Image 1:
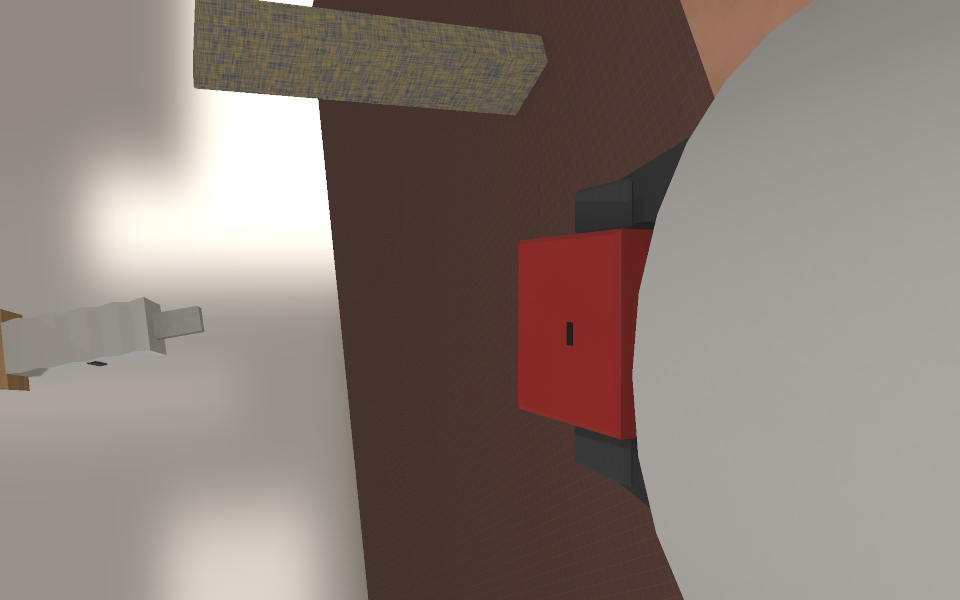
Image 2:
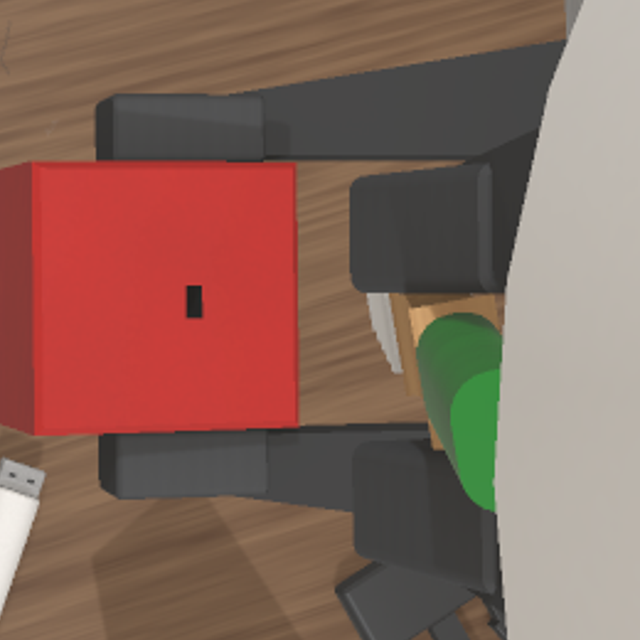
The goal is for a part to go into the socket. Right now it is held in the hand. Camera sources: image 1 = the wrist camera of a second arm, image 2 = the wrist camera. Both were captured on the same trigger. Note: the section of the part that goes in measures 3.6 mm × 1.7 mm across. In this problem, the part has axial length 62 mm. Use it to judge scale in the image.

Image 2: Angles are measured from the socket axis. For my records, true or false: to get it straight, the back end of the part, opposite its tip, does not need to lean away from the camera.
False
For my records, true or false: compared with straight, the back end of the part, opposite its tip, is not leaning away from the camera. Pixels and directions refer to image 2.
True
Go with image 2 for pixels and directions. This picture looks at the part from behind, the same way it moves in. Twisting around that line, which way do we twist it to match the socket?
Clockwise.
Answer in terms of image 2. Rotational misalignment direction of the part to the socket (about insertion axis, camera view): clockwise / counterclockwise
counterclockwise
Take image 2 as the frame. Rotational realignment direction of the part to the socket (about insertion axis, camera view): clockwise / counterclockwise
clockwise
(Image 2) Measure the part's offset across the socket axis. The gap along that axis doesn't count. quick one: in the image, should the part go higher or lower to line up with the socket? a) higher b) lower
b
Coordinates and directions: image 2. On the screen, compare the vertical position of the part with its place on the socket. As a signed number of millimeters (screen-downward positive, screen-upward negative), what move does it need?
+3 mm
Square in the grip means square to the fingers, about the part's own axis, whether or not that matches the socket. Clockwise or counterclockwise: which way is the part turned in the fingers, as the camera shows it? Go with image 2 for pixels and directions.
counterclockwise
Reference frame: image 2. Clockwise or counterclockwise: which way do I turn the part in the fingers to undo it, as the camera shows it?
clockwise
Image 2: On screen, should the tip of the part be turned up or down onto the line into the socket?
down
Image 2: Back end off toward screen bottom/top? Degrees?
Toward screen bottom, 10°
